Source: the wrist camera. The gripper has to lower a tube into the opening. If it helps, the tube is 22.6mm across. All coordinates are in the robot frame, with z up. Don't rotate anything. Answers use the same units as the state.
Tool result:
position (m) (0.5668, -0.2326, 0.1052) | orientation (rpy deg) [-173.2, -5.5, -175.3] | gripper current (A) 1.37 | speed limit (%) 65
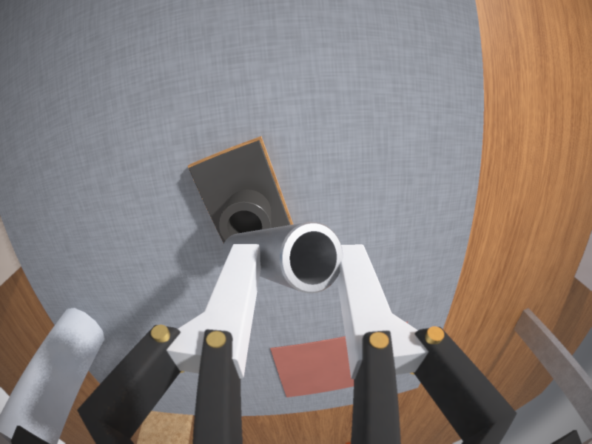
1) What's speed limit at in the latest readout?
65%
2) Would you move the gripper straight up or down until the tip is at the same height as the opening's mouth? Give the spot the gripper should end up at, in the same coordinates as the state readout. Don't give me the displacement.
(0.5668, -0.2326, 0.0887)
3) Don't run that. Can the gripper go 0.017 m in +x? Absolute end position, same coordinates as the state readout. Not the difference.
(0.5838, -0.2326, 0.1052)
